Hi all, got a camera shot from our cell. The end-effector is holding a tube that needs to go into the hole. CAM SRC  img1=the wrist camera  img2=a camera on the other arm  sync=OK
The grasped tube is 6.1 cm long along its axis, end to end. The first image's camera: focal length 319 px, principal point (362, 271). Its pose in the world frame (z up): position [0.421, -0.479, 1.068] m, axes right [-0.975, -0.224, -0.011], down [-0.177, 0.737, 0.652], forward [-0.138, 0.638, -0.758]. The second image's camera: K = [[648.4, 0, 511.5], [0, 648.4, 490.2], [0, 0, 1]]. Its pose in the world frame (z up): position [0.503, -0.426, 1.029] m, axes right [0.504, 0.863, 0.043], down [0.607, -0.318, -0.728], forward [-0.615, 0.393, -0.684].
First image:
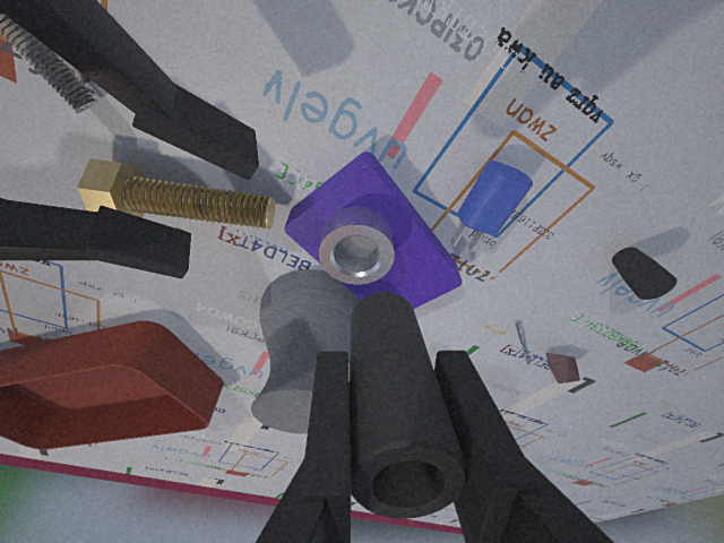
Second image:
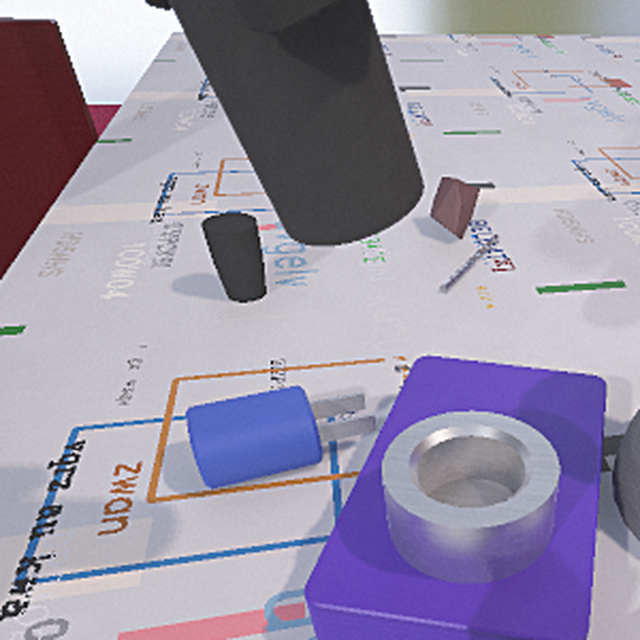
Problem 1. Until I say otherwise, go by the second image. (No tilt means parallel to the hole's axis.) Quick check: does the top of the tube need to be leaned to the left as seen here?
No.

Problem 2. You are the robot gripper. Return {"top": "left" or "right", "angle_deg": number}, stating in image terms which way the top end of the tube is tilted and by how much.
{"top": "left", "angle_deg": 14.5}

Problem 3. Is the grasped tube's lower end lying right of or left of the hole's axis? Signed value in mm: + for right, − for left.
-20.0

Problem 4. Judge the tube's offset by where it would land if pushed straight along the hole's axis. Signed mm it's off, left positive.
20.0 mm

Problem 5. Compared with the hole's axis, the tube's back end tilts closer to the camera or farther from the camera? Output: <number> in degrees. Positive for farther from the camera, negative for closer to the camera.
-8.0

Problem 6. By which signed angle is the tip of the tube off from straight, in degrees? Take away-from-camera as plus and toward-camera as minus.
+8.0°

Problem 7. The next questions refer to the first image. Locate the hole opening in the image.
(356, 256)

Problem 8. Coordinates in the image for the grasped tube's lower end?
(382, 320)

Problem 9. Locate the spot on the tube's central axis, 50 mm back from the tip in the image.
(401, 438)

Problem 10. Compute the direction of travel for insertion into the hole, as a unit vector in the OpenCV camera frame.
[0.01, -0.65, 0.76]

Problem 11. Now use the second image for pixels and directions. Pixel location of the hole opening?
(471, 463)

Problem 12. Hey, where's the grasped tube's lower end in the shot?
(353, 203)

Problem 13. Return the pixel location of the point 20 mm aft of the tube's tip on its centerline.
(301, 73)

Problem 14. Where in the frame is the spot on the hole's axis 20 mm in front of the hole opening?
(471, 393)

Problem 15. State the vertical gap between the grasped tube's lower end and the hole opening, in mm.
59.7 mm

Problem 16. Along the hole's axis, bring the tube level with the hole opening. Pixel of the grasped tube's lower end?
(385, 468)

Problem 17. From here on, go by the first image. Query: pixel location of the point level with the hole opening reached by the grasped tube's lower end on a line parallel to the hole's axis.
(378, 232)

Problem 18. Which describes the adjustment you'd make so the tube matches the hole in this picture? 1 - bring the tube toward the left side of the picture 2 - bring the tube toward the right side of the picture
1
